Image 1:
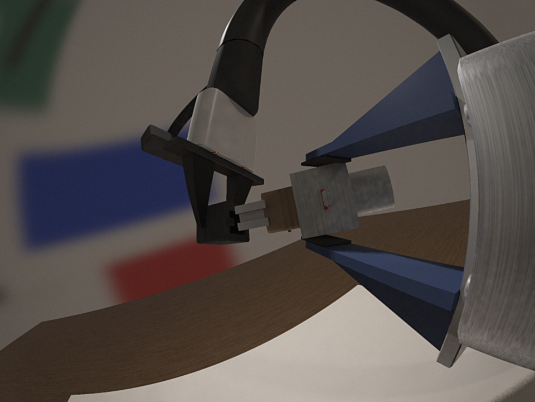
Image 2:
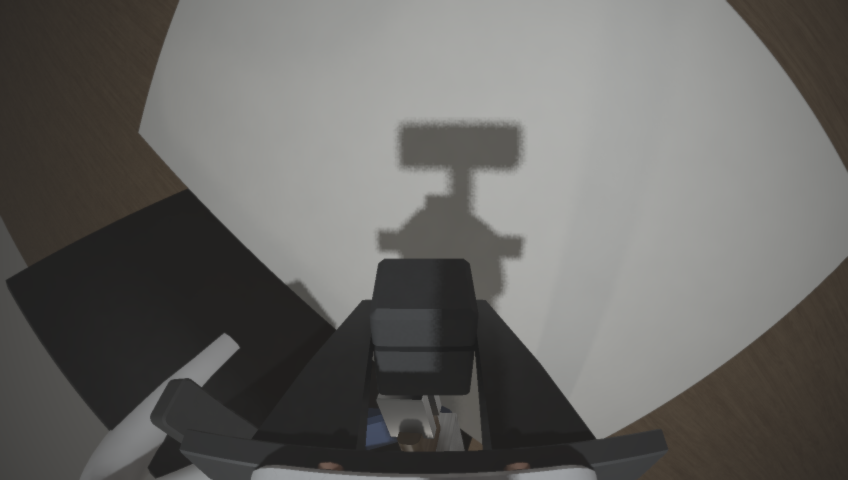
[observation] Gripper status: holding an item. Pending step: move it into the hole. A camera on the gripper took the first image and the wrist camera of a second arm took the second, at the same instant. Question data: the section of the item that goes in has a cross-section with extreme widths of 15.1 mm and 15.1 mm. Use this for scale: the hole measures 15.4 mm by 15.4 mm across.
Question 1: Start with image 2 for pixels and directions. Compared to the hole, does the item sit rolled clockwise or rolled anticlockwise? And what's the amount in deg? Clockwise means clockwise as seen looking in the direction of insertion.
anticlockwise, 11°
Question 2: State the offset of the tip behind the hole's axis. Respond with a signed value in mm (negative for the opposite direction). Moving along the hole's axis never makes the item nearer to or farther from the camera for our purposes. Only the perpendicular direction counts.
-0.5
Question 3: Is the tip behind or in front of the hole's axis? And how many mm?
in front, 0.5 mm
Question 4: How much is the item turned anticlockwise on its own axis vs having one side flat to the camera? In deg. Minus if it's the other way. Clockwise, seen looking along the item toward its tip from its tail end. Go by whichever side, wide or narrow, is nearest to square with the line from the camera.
26
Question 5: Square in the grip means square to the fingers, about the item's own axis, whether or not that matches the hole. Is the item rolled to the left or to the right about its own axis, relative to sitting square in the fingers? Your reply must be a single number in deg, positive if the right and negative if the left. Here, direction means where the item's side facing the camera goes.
3
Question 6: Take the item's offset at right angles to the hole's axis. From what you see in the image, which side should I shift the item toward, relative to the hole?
The right
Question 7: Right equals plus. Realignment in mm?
6.2 mm
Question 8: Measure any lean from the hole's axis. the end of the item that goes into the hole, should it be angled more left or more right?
right
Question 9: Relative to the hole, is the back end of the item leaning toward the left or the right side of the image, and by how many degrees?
Toward the right side, 10 degrees
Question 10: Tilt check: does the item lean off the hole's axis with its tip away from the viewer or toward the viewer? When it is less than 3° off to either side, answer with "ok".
away
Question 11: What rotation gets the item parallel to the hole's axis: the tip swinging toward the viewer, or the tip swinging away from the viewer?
toward
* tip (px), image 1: (241, 218)
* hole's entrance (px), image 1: (237, 222)
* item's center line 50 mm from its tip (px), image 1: (318, 202)
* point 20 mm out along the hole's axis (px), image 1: (262, 217)
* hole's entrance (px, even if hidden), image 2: (424, 363)
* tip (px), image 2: (404, 382)
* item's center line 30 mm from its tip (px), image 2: (422, 436)
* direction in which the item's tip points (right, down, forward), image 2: [-0.18, -0.88, -0.43]
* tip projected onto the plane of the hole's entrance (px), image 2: (403, 364)
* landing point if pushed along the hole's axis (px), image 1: (231, 220)
